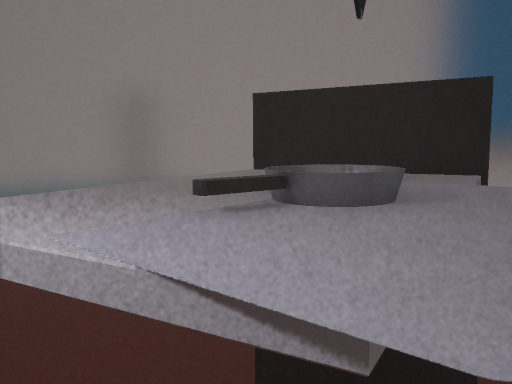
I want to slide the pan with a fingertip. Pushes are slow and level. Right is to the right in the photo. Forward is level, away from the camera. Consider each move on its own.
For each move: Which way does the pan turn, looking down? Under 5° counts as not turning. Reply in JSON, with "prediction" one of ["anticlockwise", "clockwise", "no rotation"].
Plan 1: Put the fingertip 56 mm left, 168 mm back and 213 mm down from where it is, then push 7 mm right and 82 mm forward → {"prediction": "no rotation"}
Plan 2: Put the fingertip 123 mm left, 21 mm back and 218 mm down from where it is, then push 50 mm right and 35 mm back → {"prediction": "no rotation"}
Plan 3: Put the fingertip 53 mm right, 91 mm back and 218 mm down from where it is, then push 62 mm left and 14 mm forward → {"prediction": "no rotation"}
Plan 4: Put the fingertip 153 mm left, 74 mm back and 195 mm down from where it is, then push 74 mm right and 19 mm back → {"prediction": "anticlockwise"}
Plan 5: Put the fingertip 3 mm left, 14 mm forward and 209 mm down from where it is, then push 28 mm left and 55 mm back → {"prediction": "no rotation"}
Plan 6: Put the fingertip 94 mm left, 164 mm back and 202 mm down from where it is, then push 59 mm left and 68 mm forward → {"prediction": "clockwise"}
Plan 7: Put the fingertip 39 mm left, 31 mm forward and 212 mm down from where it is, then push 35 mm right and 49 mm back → {"prediction": "clockwise"}
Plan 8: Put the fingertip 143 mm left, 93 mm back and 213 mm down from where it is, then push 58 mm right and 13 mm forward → {"prediction": "no rotation"}
